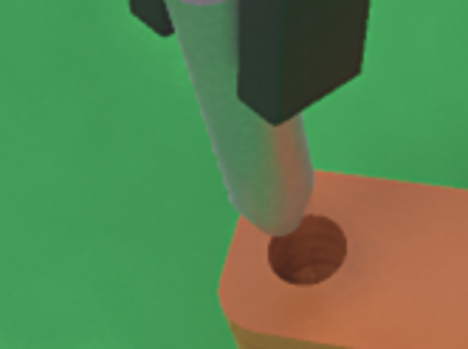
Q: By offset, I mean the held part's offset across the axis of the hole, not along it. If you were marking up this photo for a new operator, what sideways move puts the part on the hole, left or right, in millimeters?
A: Right, 2.8 mm
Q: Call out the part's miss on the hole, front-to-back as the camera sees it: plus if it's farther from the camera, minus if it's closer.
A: -1.1 mm
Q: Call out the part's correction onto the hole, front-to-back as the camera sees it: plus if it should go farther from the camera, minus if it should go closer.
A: +1.1 mm
